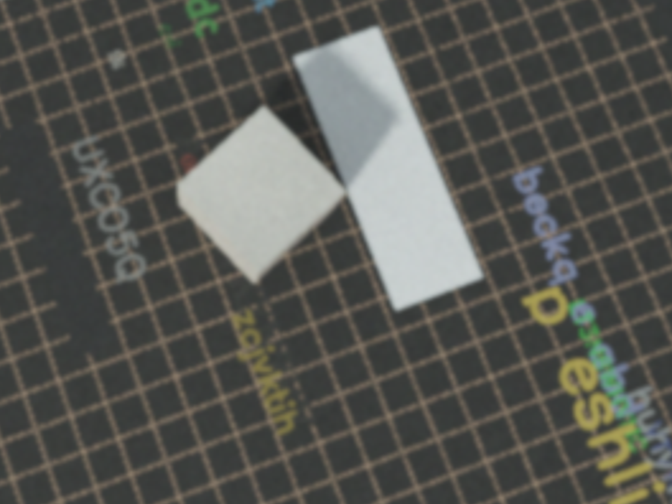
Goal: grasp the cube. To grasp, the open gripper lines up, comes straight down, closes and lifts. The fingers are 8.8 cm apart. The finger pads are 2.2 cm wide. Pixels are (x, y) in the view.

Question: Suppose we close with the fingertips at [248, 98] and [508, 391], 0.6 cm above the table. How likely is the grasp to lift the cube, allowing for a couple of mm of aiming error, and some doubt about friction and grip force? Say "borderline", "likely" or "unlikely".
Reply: borderline
